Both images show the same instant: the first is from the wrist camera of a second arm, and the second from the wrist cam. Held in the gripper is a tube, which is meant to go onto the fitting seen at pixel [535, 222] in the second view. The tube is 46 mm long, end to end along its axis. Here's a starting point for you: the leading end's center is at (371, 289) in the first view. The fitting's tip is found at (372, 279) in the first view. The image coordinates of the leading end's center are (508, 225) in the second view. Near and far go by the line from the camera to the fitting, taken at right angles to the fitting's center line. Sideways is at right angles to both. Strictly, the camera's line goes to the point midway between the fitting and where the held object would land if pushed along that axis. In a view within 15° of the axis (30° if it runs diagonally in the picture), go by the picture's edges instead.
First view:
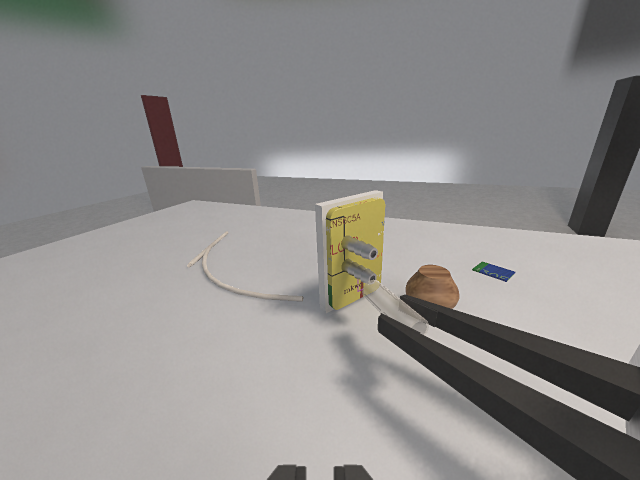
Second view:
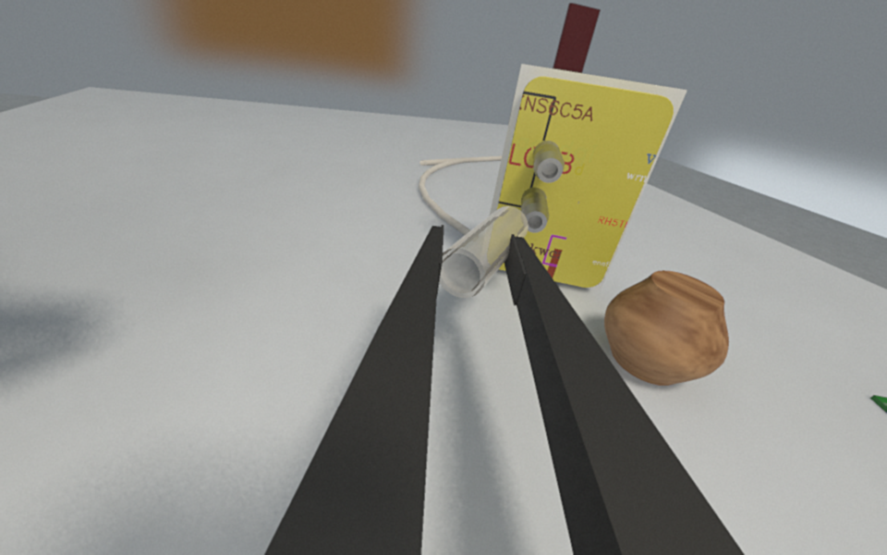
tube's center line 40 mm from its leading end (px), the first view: (409, 323)
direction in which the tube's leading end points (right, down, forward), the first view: [-0.36, -0.31, 0.88]
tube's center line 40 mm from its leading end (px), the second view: (468, 265)
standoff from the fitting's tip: 8 mm
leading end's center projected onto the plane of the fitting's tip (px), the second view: (509, 217)
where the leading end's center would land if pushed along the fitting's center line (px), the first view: (362, 284)

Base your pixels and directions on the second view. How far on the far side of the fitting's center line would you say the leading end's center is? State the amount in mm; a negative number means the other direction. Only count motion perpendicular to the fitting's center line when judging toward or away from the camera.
-2

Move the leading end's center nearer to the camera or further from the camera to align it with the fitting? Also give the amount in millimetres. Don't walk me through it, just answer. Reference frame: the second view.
further, 2 mm

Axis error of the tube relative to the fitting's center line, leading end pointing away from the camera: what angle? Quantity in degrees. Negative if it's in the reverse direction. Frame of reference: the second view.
5

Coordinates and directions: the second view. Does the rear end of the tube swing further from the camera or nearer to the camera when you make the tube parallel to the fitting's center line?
further

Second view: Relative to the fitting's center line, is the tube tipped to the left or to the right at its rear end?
left

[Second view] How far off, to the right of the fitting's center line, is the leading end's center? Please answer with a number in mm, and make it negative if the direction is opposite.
-10

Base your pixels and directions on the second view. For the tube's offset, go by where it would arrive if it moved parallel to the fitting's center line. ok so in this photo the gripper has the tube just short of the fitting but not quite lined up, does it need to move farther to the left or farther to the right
farther to the right
